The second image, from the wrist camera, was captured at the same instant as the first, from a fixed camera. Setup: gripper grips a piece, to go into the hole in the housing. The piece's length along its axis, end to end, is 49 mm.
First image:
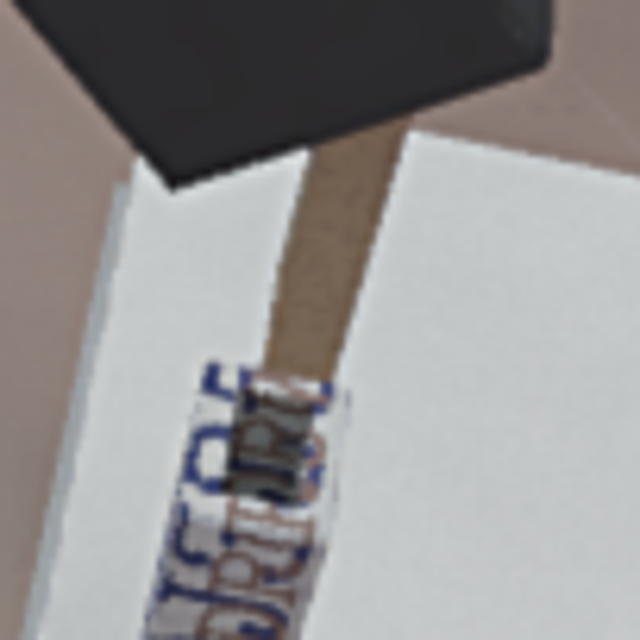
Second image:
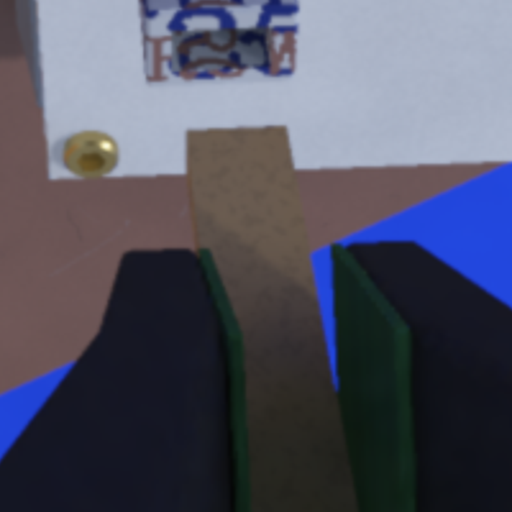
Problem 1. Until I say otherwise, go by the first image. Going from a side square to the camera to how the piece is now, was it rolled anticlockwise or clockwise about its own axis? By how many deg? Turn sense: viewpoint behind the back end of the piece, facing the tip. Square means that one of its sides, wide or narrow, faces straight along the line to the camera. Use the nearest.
5° anticlockwise
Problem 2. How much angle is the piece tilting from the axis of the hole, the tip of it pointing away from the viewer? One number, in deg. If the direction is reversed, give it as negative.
0
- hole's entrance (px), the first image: [267, 447]
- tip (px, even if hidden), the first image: [303, 331]
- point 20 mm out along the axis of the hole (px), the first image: [325, 235]
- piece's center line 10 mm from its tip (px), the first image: [334, 220]
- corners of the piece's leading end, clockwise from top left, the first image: [282, 281], [337, 293], [324, 382], [267, 370]
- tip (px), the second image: [234, 141]
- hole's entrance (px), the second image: [221, 49]
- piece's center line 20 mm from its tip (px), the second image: [263, 331]
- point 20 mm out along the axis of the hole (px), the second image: [245, 215]
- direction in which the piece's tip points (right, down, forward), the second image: [0.02, -0.66, 0.75]
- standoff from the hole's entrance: 11.4 mm
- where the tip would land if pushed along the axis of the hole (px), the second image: [221, 51]
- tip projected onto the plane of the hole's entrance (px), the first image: [271, 447]
